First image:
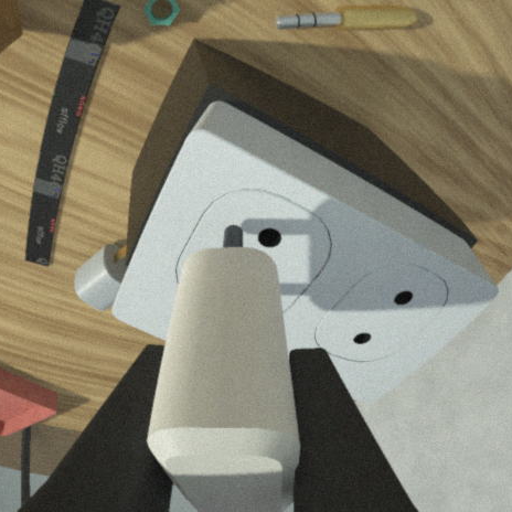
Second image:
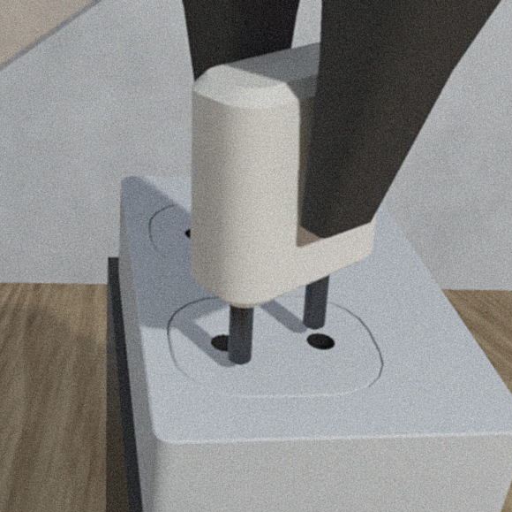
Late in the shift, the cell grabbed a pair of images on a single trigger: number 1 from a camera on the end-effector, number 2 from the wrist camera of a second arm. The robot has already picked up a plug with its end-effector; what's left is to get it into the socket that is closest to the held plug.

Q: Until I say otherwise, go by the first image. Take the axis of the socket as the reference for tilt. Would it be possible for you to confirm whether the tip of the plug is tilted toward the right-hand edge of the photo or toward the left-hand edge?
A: It is tilted toward the left-hand edge.
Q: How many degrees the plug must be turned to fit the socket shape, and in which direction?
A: 31° clockwise
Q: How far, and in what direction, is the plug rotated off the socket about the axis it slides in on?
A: 31 degrees counterclockwise
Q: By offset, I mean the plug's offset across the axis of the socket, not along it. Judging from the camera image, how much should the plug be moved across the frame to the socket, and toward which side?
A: 3.3 mm toward the right
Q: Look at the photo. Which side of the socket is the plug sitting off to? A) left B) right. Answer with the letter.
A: A
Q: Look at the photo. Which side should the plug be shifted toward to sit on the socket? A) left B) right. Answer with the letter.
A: B
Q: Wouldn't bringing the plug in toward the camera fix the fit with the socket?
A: No
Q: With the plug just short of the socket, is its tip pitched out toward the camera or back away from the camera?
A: Back away from the camera
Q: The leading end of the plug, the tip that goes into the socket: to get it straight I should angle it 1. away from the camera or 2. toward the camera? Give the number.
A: 2
